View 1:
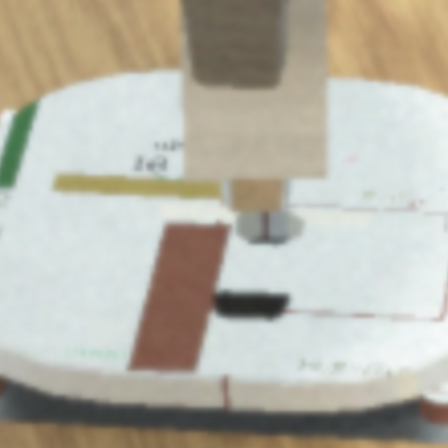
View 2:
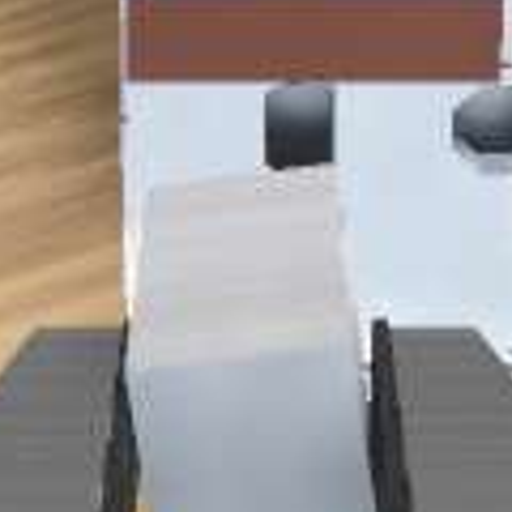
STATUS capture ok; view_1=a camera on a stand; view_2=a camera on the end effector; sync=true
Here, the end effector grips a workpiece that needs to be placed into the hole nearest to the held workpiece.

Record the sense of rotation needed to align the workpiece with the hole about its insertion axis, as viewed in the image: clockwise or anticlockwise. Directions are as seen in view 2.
clockwise

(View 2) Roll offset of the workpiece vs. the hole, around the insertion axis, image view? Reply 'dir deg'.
ccw 8

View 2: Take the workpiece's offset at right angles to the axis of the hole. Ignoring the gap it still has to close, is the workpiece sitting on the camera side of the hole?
No

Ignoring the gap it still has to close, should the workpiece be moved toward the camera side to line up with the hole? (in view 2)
Yes

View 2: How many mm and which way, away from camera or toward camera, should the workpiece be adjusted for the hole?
1 mm toward the camera.

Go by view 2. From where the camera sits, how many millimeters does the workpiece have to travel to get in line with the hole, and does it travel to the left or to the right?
3 mm, to the right
